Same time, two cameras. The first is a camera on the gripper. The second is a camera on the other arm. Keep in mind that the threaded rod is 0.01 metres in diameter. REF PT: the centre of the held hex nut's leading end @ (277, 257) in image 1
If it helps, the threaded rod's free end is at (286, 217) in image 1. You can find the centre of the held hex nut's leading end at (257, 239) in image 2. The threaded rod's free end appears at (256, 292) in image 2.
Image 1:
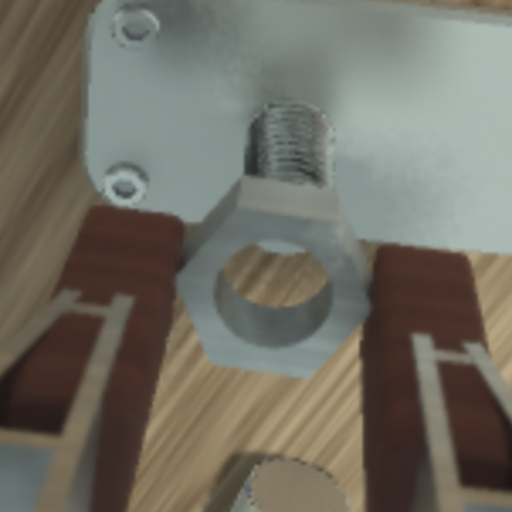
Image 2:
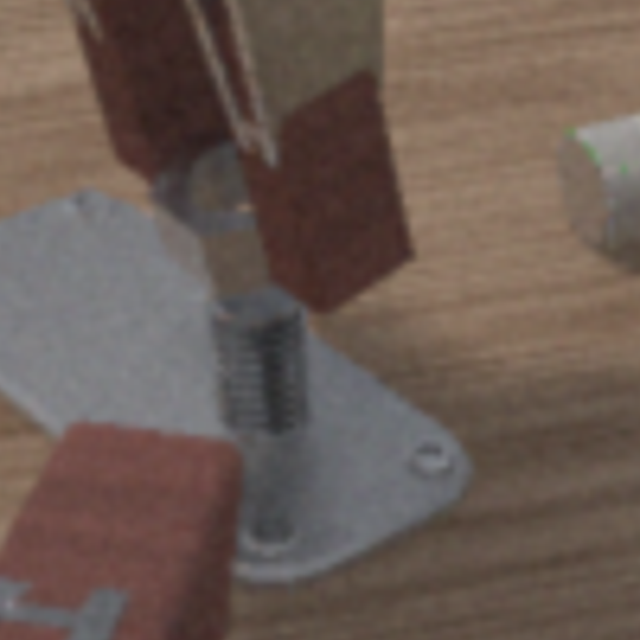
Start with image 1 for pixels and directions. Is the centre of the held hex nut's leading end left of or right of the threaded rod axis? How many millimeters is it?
0.8 mm left
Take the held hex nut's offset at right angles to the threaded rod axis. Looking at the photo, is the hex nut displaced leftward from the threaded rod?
Yes
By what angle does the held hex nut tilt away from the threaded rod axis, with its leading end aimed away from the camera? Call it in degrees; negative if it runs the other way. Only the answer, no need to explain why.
12
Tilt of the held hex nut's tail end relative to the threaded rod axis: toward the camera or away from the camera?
toward
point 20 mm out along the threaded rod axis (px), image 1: (280, 344)
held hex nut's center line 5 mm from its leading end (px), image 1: (275, 278)
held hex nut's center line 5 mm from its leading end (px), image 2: (247, 202)
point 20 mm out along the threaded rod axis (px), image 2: (246, 123)
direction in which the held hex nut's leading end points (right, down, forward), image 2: [0.09, 0.73, 0.68]
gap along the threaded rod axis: 6.8 mm
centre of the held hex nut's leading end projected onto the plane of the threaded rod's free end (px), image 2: (261, 295)
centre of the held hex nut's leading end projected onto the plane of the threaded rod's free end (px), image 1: (279, 217)
